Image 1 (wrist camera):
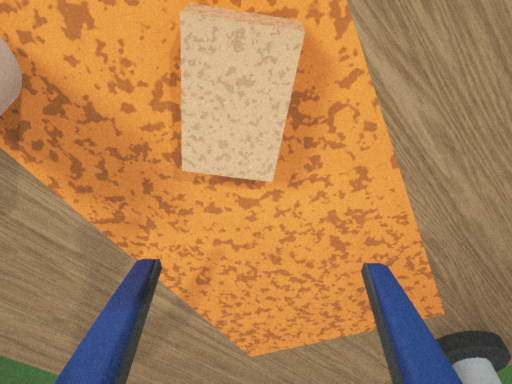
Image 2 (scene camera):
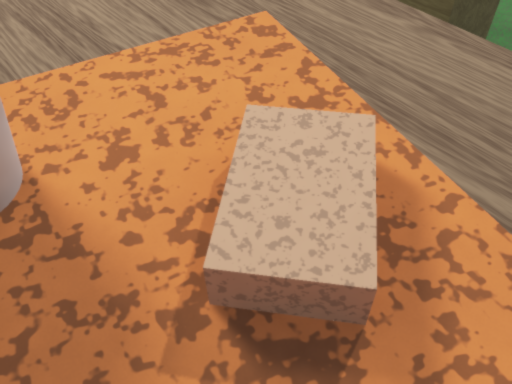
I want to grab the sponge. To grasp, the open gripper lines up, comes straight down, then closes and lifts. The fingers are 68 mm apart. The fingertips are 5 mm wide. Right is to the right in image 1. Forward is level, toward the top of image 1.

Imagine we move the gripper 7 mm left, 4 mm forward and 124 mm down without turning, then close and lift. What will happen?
A finger hits the sponge on the way in.

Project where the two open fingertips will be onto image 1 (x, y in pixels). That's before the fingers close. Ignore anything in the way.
(199, 102) and (306, 103)

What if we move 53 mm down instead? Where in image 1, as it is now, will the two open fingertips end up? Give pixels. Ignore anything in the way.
(190, 173) and (335, 175)

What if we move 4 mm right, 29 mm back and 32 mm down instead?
(197, 247) and (340, 250)

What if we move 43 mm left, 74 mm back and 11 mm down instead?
(110, 334) and (241, 337)
